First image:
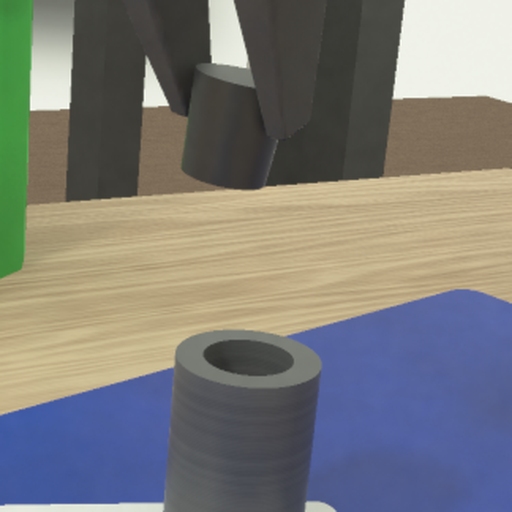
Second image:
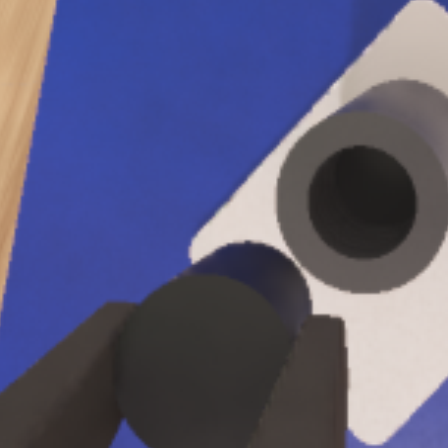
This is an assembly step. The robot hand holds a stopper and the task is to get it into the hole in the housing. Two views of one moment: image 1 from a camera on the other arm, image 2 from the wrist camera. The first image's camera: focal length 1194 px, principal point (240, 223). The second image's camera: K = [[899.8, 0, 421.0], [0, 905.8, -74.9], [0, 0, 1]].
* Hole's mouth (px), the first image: (248, 357)
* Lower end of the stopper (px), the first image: (223, 175)
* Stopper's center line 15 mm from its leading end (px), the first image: (236, 115)
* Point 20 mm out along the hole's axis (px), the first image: (255, 280)
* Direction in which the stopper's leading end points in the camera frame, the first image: [-0.21, 0.93, 0.29]
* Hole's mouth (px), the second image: (361, 202)
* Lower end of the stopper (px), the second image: (246, 309)
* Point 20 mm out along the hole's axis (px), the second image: (339, 231)
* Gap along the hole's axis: 4.5 cm
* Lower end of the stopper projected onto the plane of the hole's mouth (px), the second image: (319, 226)
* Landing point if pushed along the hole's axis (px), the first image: (208, 352)

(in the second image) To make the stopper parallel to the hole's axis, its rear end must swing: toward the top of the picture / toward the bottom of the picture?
Down

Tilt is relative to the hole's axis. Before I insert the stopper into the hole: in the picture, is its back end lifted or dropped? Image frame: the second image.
Lifted

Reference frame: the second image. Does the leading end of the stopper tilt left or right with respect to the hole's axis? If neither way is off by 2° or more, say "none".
Left

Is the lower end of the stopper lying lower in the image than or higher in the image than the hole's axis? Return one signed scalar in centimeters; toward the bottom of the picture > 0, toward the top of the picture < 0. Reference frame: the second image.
+0.5

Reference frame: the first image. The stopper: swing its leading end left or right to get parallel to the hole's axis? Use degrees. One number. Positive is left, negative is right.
-7

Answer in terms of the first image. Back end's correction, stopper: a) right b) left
b
